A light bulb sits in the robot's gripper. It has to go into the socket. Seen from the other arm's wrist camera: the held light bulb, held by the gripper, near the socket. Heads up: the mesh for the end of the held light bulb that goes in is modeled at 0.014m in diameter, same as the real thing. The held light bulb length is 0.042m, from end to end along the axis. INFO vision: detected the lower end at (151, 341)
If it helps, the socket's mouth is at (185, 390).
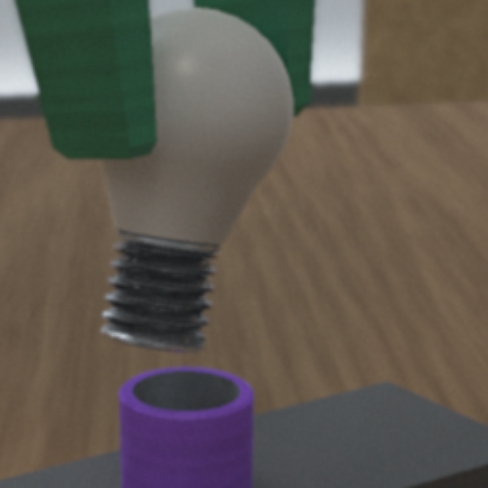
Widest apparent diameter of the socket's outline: 108 px
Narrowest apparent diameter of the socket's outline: 40 px
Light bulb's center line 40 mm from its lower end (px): (202, 29)
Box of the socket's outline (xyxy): [132, 370, 240, 411]
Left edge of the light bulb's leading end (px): (100, 333)
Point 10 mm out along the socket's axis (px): (185, 320)
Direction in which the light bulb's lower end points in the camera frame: [-0.13, 0.98, 0.16]
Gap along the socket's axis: 8.9 mm
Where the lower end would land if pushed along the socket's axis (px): (152, 405)
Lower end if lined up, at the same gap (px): (185, 328)
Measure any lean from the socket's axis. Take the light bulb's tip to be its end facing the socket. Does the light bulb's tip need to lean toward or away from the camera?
It needs to lean away from the camera.
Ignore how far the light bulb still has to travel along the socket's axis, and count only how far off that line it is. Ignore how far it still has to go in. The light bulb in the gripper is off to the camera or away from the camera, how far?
To the camera, 5.3 mm.
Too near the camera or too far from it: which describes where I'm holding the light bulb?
Too near the camera.
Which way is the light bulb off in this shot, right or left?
It's off to the left.
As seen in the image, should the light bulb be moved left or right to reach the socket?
Right
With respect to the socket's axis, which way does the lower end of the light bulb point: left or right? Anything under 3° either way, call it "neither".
Left
